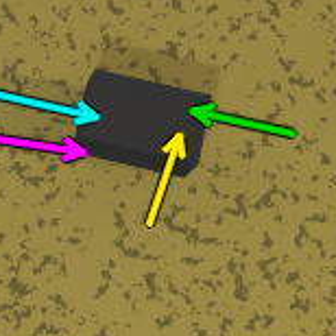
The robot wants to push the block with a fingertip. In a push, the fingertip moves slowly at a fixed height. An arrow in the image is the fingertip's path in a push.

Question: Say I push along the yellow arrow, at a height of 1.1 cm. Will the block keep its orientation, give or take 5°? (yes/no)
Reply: no
